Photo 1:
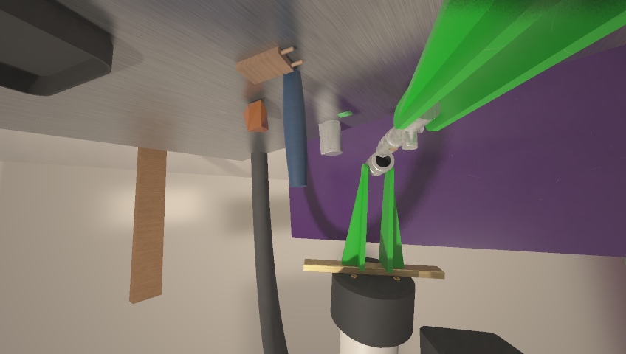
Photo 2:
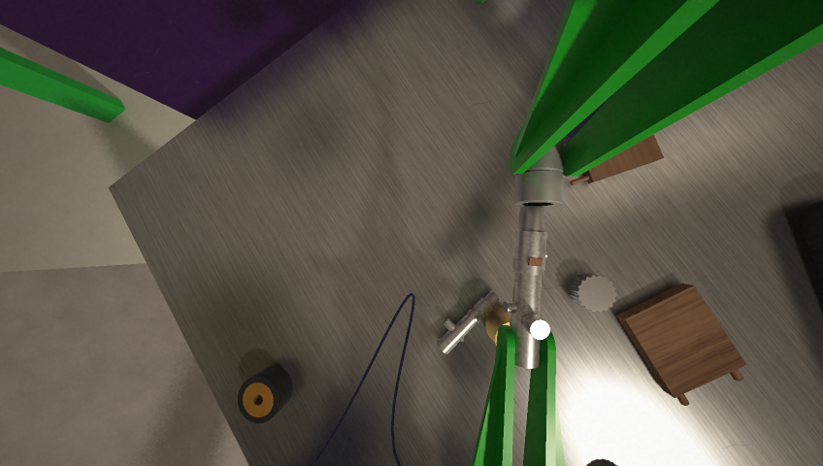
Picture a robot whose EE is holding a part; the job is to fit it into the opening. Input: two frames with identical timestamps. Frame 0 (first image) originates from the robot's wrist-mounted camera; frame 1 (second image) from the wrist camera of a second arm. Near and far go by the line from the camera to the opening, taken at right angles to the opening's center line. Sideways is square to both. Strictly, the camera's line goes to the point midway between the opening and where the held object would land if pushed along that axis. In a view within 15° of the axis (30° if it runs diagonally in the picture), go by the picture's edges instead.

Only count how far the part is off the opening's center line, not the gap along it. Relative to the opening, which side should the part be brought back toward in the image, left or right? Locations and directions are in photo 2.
Right
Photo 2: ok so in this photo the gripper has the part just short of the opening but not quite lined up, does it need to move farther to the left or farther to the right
farther to the right
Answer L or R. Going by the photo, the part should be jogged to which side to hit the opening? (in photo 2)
R
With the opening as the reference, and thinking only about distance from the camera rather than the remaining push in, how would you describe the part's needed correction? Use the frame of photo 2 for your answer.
Closer to the camera
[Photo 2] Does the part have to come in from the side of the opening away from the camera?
Yes
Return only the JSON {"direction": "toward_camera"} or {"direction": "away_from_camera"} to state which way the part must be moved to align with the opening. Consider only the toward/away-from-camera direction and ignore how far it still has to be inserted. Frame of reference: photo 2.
{"direction": "toward_camera"}
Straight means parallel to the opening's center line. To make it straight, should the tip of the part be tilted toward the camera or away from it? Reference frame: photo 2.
The tip should be tilted 2° away from the camera.
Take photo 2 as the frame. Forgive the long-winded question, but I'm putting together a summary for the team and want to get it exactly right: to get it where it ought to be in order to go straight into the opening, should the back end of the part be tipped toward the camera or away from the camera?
Toward
